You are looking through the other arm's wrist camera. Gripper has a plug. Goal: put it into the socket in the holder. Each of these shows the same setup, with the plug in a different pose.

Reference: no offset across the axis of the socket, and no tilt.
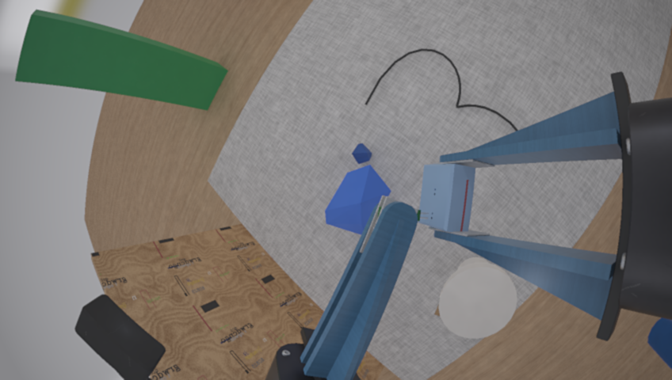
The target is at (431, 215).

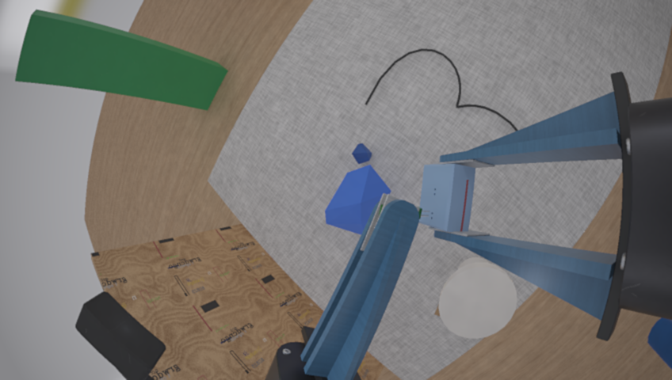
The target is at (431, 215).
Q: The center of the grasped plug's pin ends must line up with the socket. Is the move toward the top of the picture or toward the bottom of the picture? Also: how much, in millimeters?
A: 1.2 mm down
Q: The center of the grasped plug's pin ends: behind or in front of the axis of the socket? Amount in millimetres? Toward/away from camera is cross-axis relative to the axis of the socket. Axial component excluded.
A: 0.1 mm in front
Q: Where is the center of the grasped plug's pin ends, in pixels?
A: (428, 213)

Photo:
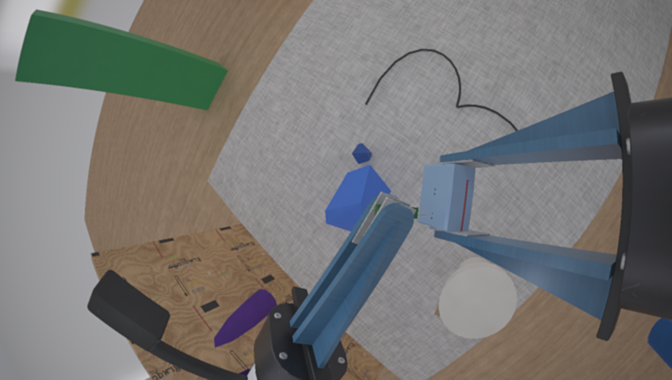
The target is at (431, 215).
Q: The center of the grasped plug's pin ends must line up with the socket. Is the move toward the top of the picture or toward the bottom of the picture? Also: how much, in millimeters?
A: 1.1 mm down
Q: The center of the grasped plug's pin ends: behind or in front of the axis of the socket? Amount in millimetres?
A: 0.1 mm in front
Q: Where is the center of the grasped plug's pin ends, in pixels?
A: (426, 213)

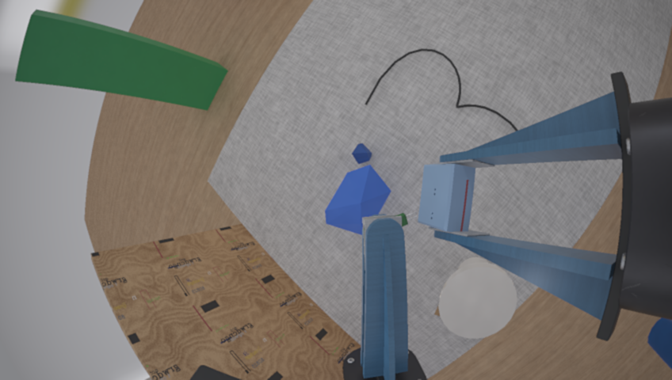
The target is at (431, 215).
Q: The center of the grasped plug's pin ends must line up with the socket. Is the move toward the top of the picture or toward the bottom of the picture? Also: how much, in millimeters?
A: 0.5 mm down
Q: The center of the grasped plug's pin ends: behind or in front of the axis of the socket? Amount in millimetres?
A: 3.3 mm behind
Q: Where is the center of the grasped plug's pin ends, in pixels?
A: (416, 214)

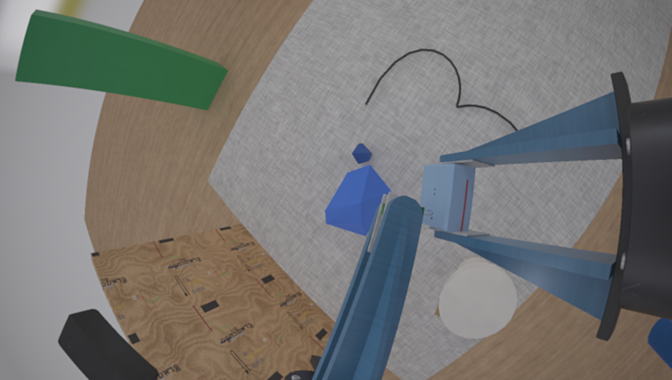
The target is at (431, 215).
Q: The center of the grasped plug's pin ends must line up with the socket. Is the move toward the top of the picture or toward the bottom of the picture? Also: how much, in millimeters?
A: 1.7 mm down
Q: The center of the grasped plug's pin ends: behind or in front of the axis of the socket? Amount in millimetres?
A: 0.2 mm in front
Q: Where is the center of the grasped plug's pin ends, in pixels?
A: (431, 212)

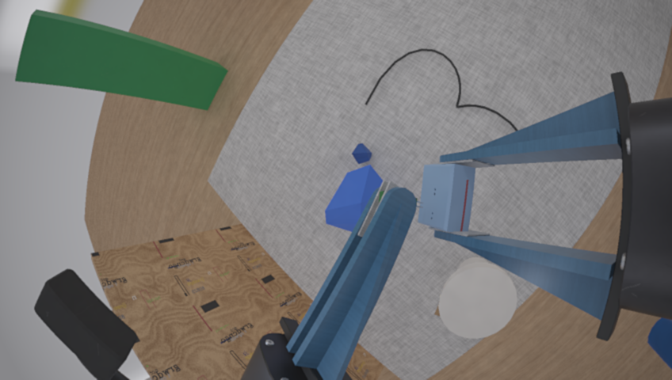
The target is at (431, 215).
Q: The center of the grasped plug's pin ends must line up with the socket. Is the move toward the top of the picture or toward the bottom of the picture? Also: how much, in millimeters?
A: 5.7 mm down
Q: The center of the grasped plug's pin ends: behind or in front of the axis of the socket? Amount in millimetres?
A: 6.0 mm behind
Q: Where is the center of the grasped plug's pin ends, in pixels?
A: (422, 205)
